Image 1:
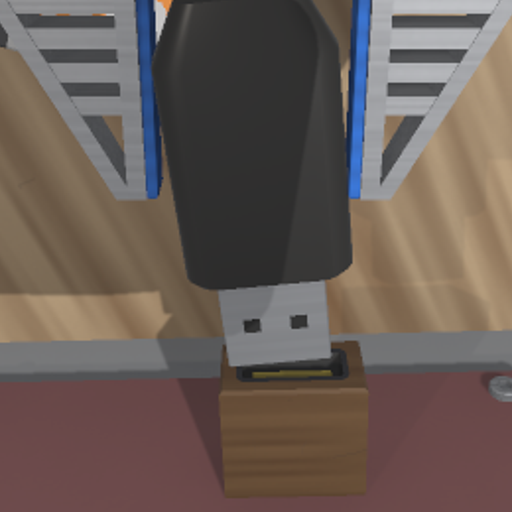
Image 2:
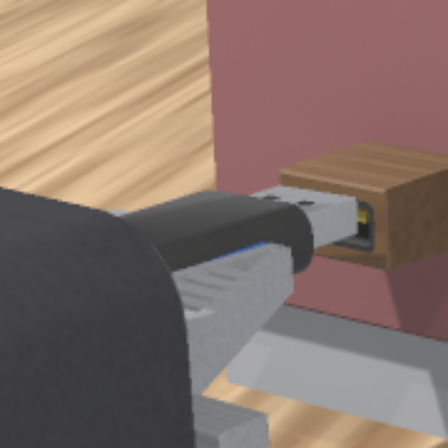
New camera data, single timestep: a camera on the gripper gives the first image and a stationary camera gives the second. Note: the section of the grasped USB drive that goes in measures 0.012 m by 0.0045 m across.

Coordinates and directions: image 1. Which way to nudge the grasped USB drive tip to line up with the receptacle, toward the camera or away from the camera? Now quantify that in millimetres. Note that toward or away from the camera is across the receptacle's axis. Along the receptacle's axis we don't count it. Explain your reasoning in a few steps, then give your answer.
Image 1: leading end at (279, 351), receptacle at (292, 364)
Image 2: leading end at (318, 209), receptacle at (331, 220)
Let g be the gap along the axis, d the offset away from image 1's camera, and s the offset to the right in image 1
s ≈ -1.4 mm
In image 1 it looks 1.5 mm out along the axis: 0.8 g + 0.6 d + 0.01 s = 1.5
In image 2 it looks -1.7 mm across the axis (down is positive): 0.92 d - 0.4 s = -1.7
Solving: g = 3.7 mm, d = -2.5 mm
So: away, 2.5 mm

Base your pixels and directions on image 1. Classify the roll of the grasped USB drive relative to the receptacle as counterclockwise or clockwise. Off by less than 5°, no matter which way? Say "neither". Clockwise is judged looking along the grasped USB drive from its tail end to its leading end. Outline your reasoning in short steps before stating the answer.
Across its leading end, its midline runs from (229, 356) to (330, 347)
Matched to the receptacle, that would run from (229, 356) to (330, 347)
So it's rolled about 0°
So: neither

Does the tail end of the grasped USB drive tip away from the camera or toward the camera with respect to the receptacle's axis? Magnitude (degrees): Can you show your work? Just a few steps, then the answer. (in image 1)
Leading end at (279, 351)
30 mm back along its center line: (251, 117)
If it were straight, that would be at (274, 112)
The difference has a component of 3.8 px toward the camera
At about 3.26 px/mm, that's 3.8 / 3.26 = 1.2 mm
Its tail end leans asin(1.2 / 30) = 2° that way, so its leading end points away from the camera
So: toward, 2°

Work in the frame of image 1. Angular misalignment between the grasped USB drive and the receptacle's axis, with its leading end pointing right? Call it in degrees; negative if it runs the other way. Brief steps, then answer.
Leading end at (279, 351)
30 mm back along its center line: (251, 117)
If it were straight, that would be at (274, 112)
The difference has a component of 22.0 px left
At about 9.7 px/mm, that's 22.0 / 9.7 = 2.3 mm
Its tail end leans asin(2.3 / 30) = 4° that way, so its leading end points right
So: 4
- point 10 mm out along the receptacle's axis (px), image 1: (290, 295)
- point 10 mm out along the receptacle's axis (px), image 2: (274, 239)
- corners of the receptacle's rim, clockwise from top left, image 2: (293, 193), (369, 208), (370, 247), (295, 231)
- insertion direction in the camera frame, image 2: [0.64, -0.16, 0.75]
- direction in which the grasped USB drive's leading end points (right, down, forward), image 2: [0.58, -0.13, 0.80]
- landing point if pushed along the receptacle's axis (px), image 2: (340, 201)
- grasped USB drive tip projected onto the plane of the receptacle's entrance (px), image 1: (280, 378)
